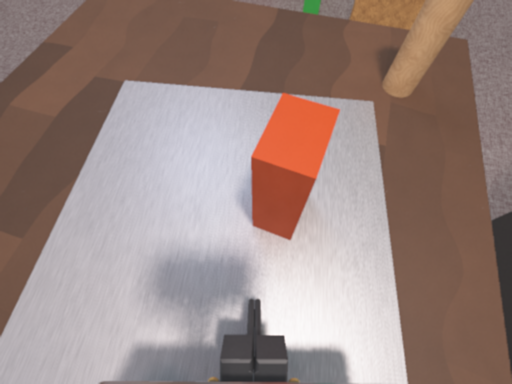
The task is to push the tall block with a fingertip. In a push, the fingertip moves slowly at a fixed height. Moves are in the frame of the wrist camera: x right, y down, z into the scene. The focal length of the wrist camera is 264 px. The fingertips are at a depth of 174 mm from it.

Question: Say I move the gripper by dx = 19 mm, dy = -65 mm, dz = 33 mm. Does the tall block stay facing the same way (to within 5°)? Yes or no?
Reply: Yes

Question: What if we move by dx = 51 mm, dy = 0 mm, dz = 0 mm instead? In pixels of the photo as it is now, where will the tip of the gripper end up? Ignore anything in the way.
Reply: (331, 315)

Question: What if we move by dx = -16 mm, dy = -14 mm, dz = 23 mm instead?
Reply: (232, 282)
